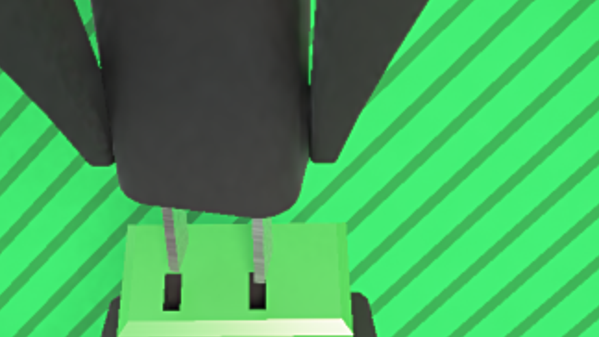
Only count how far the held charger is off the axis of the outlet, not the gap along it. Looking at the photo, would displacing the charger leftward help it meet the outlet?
Yes

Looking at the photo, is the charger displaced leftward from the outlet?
No

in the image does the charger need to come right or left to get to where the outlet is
left

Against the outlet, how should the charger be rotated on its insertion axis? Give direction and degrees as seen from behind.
Anticlockwise 11°

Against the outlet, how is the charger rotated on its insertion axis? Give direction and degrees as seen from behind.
Clockwise 11°

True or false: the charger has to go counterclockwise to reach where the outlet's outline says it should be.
True.

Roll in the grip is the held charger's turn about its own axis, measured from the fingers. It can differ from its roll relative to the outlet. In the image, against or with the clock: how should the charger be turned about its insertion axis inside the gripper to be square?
against the clock

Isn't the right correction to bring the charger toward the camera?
Yes
